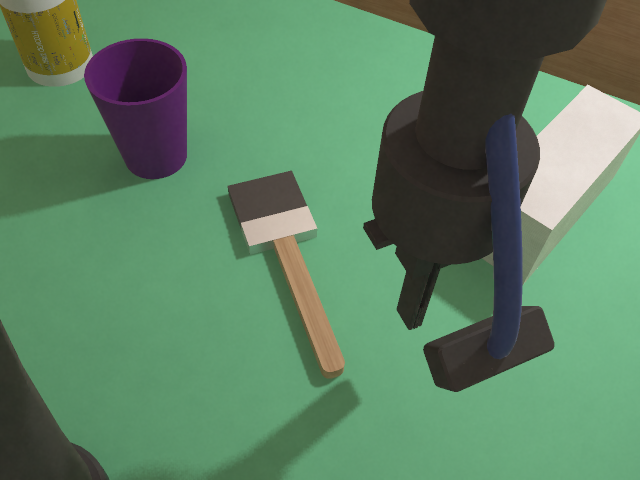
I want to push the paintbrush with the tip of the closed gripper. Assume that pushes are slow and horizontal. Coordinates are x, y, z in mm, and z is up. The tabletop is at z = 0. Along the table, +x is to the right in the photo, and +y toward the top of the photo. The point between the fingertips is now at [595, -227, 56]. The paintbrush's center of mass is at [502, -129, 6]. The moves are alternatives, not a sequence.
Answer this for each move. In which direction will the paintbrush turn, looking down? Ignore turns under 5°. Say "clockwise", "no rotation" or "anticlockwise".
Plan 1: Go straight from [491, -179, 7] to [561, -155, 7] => anticlockwise
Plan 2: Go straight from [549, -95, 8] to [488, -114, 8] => anticlockwise
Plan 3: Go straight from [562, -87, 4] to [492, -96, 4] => anticlockwise
